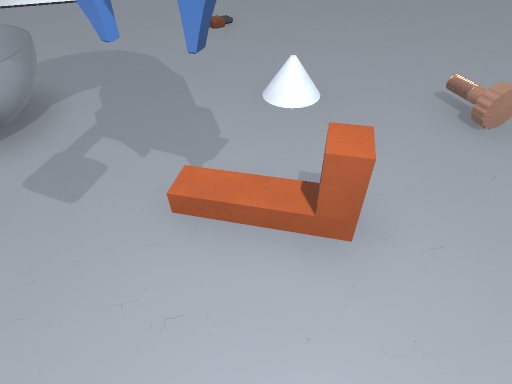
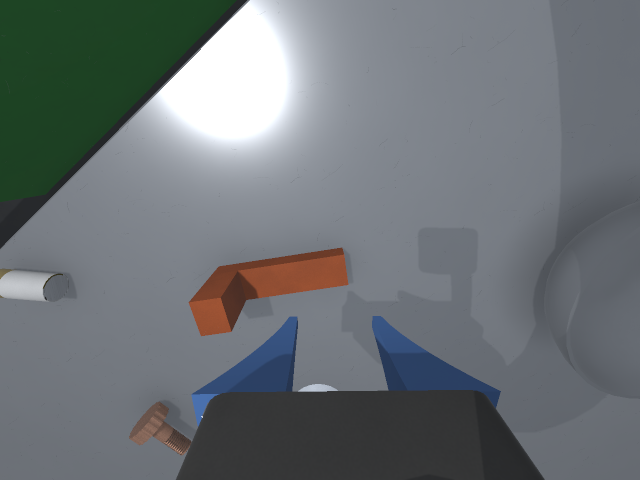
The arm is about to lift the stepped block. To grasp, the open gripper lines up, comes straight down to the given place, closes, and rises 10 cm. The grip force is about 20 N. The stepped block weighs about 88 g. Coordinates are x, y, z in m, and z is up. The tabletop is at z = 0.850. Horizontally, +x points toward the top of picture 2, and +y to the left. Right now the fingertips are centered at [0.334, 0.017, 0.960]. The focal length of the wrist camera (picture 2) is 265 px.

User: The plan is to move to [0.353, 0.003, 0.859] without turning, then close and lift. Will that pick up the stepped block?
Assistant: No
